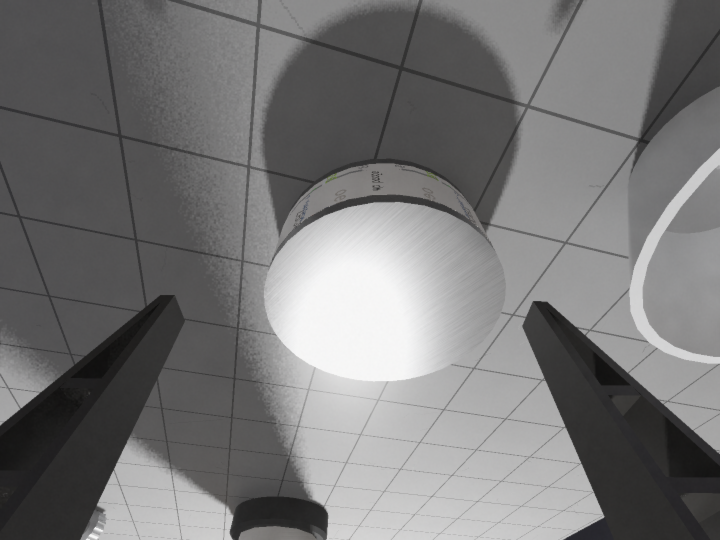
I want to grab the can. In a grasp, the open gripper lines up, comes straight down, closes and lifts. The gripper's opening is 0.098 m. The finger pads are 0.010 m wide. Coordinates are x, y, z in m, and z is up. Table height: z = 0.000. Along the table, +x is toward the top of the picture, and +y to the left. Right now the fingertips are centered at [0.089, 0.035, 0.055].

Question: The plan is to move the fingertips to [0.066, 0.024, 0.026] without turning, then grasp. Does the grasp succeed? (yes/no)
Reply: yes

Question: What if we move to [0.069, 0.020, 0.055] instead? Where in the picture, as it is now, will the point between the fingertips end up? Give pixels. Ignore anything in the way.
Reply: [403, 356]

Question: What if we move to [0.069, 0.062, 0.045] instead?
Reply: [275, 334]

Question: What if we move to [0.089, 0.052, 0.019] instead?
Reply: [308, 242]

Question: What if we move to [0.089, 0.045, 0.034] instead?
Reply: [323, 266]

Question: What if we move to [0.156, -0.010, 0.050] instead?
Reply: [605, 22]

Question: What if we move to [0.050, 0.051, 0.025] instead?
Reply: [318, 329]
